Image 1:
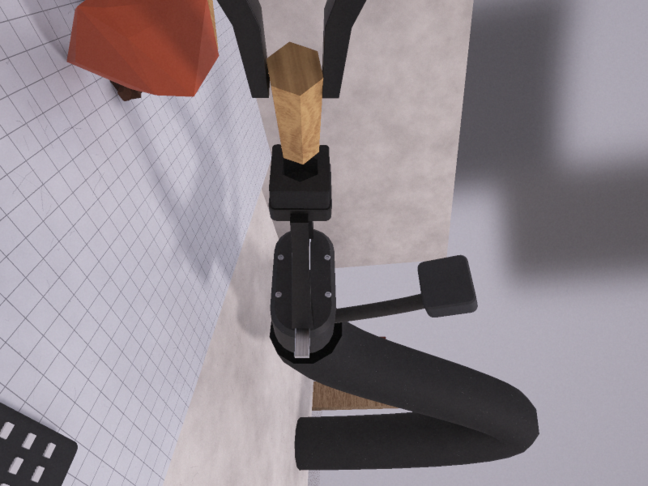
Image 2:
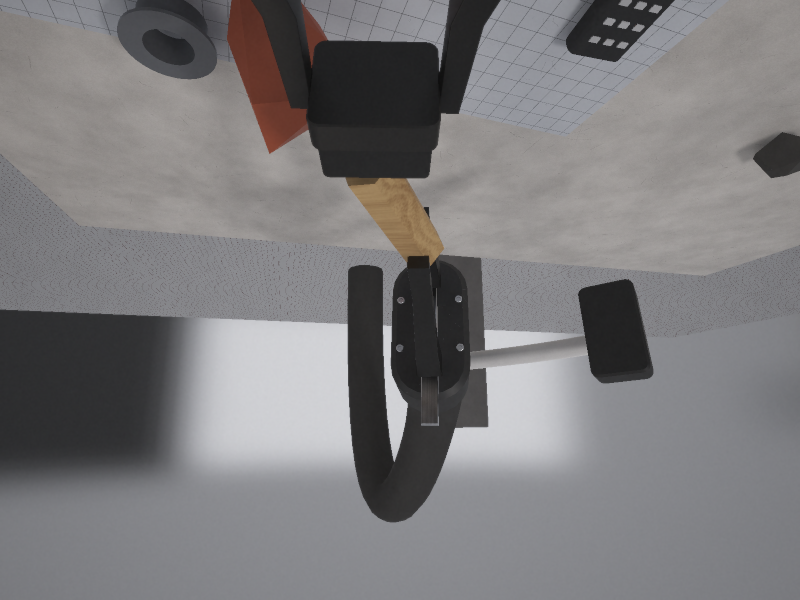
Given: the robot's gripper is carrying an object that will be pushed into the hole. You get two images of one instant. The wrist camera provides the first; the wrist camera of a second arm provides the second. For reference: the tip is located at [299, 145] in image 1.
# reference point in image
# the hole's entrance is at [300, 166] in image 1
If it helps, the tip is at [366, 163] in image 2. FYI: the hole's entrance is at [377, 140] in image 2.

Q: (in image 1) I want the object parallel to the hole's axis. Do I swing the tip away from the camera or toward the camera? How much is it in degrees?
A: 22 degrees toward
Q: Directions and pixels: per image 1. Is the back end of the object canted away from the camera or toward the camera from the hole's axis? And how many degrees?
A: 22 degrees toward
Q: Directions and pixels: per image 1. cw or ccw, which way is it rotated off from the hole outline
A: ccw
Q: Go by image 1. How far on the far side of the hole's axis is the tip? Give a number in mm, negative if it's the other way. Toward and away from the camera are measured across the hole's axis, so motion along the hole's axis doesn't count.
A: 4.1
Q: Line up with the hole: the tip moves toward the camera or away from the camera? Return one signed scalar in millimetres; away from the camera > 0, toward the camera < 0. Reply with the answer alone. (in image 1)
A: -4.1
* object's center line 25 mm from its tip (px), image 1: [297, 121]
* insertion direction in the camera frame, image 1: [-0.03, 0.53, 0.85]
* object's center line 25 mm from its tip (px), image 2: [393, 203]
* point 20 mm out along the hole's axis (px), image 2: [378, 179]
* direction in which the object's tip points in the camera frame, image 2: [-0.36, -0.39, -0.84]
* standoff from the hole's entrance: 11.5 mm
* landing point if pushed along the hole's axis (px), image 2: [365, 140]
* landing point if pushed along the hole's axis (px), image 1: [300, 161]
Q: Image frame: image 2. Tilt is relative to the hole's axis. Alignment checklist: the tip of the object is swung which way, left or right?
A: left
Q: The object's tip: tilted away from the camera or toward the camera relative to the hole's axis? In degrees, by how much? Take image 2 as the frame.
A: 2 degrees away
